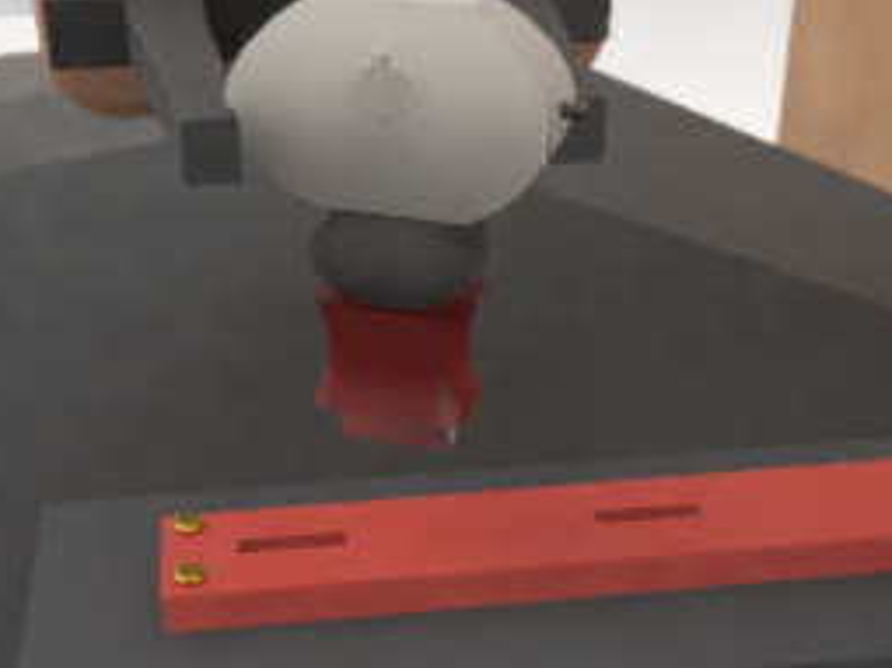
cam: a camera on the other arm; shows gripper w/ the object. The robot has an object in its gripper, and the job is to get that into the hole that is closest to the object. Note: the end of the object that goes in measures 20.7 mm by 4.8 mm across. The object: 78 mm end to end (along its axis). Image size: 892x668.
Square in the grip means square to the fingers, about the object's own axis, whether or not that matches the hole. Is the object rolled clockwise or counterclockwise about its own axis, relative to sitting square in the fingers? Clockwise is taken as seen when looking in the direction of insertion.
Clockwise
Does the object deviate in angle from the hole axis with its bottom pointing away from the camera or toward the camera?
Away
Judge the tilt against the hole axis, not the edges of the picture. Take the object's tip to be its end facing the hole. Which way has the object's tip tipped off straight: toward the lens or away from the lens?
Away from the lens, by 5°.
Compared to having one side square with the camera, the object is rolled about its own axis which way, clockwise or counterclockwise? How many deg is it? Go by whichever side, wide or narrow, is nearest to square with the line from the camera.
Clockwise, 19°
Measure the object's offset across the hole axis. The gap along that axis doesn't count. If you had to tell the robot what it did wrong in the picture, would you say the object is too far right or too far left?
I'd say it's too far right.
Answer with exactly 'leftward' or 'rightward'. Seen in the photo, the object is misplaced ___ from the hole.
rightward
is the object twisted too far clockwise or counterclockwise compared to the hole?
clockwise
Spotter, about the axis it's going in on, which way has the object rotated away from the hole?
Clockwise
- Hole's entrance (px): [290, 542]
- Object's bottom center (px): [399, 437]
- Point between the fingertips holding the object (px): [396, 141]
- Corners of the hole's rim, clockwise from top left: [235, 540], [343, 531], [346, 544], [236, 553]
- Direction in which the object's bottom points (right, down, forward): [0.01, 0.79, 0.61]
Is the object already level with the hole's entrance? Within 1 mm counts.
No
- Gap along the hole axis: 20.3 mm
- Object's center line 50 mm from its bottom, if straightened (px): [394, 162]
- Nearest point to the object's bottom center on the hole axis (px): [284, 446]
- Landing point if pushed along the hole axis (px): [400, 533]
